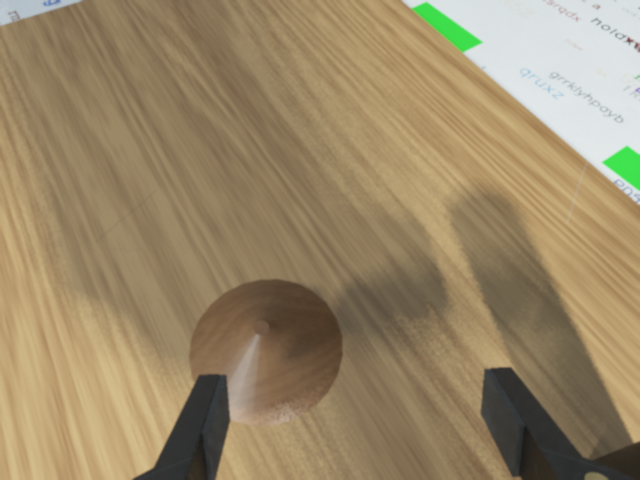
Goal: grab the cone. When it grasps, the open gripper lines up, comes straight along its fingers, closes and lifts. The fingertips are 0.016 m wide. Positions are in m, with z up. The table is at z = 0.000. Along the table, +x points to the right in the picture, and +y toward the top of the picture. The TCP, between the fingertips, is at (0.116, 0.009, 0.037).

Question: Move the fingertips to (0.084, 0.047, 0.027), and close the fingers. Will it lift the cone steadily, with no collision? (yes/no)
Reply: no

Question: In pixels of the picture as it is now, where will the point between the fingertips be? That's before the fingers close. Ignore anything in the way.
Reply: (258, 295)
